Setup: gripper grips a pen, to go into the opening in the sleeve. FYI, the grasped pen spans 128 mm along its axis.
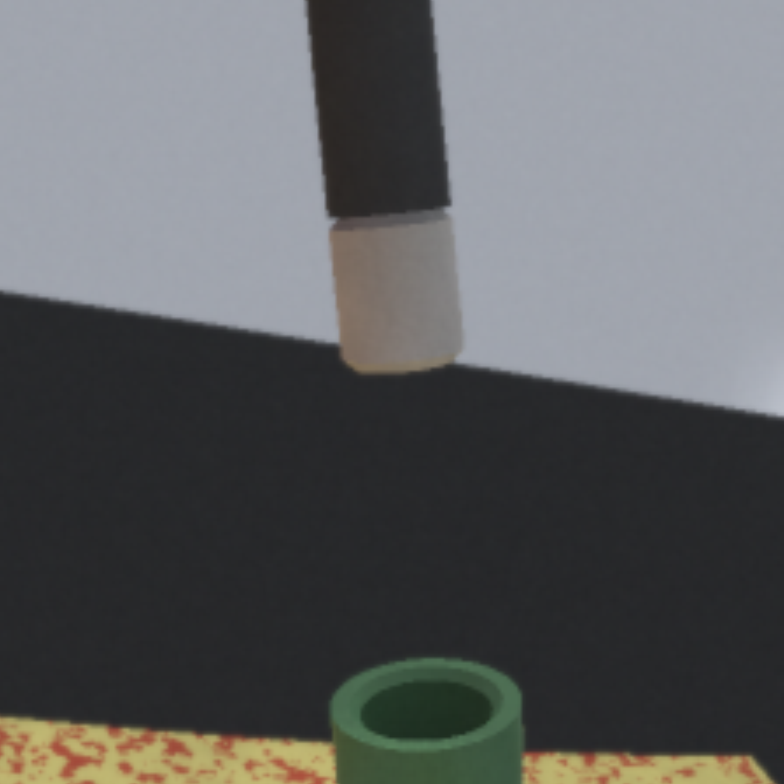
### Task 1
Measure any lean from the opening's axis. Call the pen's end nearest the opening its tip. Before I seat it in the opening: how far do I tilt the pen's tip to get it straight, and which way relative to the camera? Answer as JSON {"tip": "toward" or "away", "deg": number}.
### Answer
{"tip": "away", "deg": 6}
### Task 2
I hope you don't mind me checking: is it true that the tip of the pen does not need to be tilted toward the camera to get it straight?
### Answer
Yes
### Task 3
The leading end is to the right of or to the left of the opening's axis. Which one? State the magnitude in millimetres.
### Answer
0 mm
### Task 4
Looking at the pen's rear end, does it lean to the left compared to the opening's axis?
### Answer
Yes
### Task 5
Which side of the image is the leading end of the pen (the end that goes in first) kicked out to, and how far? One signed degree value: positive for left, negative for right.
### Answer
-3°
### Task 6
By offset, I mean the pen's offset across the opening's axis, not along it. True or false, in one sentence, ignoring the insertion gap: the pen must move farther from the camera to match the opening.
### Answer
False, it must not move farther from the camera.
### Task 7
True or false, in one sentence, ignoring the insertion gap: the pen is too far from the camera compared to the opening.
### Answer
True, it is too far from the camera.
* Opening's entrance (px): (425, 702)
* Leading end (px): (404, 364)
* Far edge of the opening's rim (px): (424, 671)
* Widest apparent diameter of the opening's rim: 133 px
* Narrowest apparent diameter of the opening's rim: 63 px
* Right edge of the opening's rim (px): (492, 698)
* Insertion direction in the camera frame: [0.05, 0.96, 0.27]
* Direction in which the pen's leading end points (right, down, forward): [0.10, 0.98, 0.18]
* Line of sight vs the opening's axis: 61 deg
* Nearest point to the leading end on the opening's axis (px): (408, 373)
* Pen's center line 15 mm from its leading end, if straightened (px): (395, 185)
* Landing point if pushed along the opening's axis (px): (421, 686)
